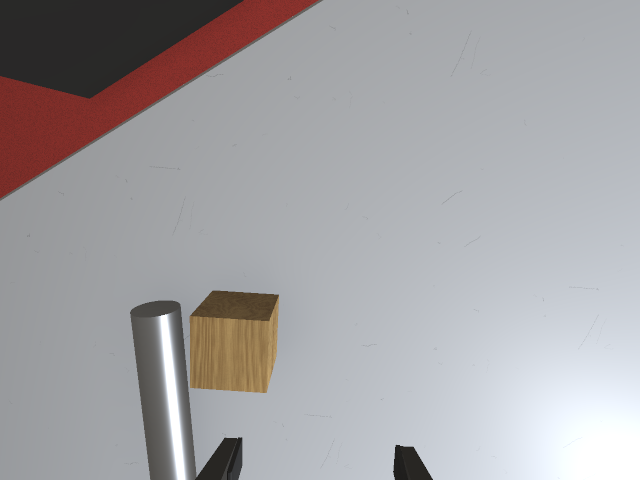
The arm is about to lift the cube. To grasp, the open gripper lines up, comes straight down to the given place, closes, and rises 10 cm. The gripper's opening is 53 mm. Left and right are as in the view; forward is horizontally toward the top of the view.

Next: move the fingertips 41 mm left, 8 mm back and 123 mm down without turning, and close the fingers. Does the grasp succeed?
No.

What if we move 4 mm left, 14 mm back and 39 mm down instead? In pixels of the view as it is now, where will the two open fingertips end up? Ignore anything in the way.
(254, 415) and (371, 420)

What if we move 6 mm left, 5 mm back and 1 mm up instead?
(227, 464) and (378, 472)
